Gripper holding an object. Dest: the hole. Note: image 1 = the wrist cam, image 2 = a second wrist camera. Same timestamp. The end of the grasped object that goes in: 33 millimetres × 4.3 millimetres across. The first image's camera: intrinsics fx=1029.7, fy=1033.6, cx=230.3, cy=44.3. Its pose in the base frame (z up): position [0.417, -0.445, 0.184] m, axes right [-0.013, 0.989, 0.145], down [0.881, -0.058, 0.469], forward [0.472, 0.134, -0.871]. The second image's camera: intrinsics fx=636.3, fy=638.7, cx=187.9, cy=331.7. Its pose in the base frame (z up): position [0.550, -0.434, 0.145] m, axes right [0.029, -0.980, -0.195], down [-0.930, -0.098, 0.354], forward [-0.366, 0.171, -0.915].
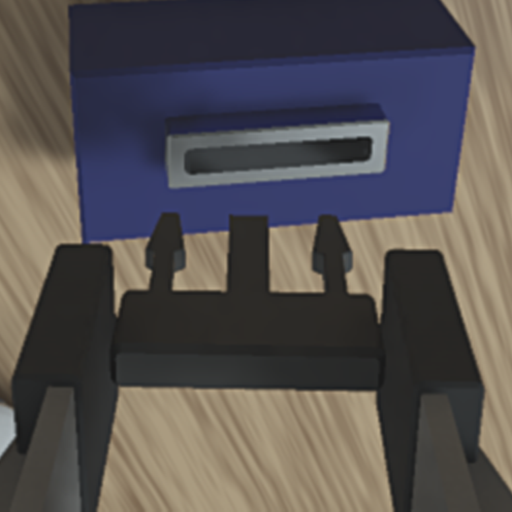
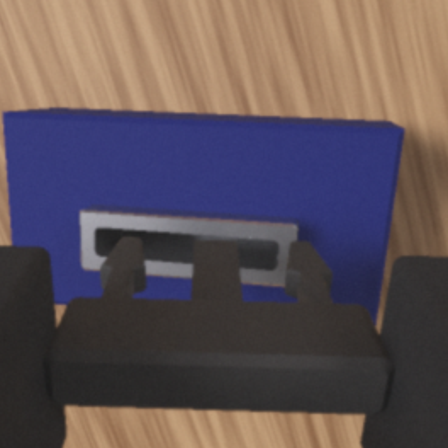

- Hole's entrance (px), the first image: (279, 155)
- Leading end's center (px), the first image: (248, 224)
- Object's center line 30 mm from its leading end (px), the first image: (247, 335)
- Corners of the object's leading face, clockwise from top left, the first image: (160, 211), (337, 214), (336, 237), (160, 234)
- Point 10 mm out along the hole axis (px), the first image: (290, 188)
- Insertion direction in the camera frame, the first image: [-0.15, -0.47, 0.87]
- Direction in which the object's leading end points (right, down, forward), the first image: [0.02, -0.35, 0.94]
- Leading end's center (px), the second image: (215, 252)
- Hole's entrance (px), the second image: (184, 248)
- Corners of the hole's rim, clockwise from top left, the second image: (93, 226), (279, 240), (277, 271), (94, 256)
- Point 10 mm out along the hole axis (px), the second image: (172, 262)
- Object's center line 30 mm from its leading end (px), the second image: (216, 349)
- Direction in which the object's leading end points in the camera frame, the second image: [0.03, -0.48, 0.88]
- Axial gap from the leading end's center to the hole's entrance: 14.5 mm
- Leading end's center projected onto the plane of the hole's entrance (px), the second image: (227, 232)
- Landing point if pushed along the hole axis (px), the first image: (236, 174)
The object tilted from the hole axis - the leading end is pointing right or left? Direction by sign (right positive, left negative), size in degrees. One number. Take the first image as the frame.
7
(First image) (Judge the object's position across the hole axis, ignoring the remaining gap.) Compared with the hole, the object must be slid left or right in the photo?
Right
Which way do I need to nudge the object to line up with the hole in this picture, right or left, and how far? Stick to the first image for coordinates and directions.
Right, 8.5 mm
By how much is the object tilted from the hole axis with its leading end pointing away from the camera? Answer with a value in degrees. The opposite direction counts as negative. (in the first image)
10
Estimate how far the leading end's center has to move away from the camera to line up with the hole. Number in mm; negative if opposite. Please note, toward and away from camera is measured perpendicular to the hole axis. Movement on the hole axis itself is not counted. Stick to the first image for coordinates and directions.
-1.3
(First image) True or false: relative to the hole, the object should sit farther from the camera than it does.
False
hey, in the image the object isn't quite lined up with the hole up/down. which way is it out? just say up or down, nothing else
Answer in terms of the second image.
up
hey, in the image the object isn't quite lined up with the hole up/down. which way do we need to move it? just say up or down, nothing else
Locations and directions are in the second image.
down
